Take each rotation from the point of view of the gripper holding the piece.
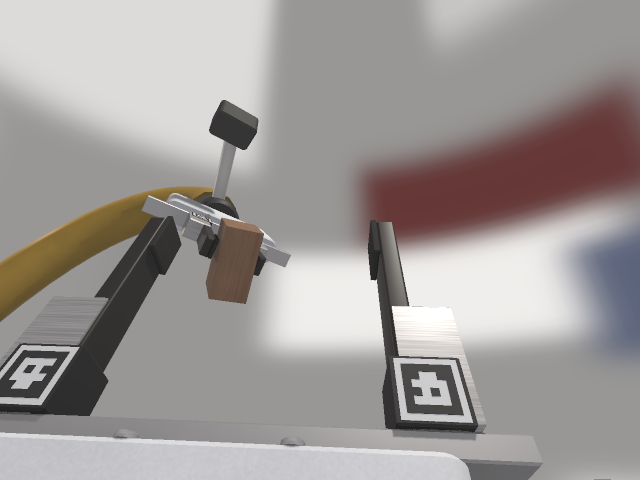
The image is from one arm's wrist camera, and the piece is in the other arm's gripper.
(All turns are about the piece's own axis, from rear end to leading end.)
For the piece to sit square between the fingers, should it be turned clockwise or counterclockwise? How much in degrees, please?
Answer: 11° counterclockwise
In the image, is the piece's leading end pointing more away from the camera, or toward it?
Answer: Toward
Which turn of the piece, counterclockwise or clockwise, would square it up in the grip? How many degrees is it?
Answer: 11° counterclockwise
